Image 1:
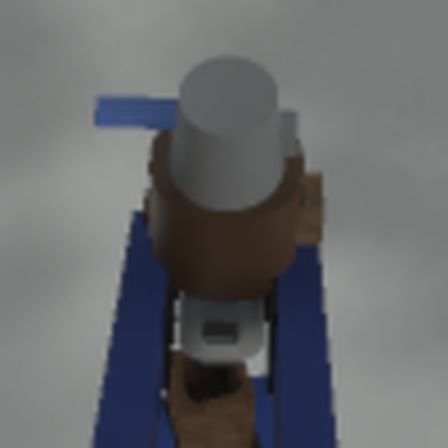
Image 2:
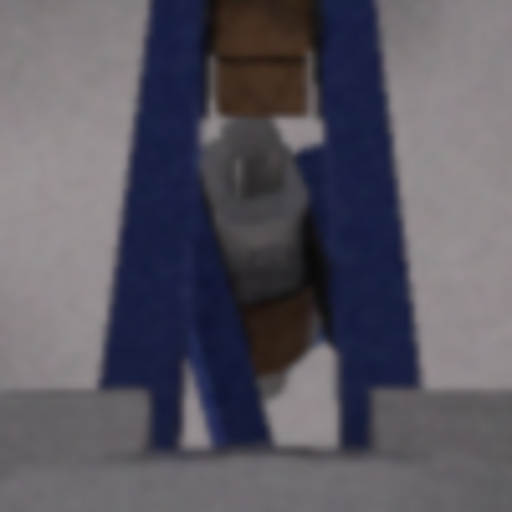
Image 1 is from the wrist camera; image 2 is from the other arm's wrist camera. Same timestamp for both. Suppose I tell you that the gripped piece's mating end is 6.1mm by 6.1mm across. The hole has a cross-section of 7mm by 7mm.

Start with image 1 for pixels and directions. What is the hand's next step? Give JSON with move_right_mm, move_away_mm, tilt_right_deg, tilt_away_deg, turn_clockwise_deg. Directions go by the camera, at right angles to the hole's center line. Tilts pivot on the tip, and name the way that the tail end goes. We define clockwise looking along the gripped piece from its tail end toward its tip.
{"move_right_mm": -1.2, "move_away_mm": 0.1, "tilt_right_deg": 0, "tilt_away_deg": -1, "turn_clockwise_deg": -19}
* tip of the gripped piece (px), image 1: (220, 344)
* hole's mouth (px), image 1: (209, 375)
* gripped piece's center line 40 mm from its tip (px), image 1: (228, 112)
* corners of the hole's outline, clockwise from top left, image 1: (175, 359), (228, 346), (244, 391), (190, 405)
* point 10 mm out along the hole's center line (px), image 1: (211, 330)
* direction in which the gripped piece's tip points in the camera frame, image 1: [-0.05, 0.67, 0.74]
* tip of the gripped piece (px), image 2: (251, 135)
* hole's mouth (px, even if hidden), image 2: (262, 85)
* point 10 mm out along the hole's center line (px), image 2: (262, 150)
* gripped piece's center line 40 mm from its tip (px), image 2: (251, 353)
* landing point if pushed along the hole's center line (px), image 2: (251, 88)
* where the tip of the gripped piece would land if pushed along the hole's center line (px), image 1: (219, 376)

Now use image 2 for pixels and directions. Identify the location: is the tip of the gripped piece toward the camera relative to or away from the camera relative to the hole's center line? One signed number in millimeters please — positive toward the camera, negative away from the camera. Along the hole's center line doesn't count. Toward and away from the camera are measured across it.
0.5
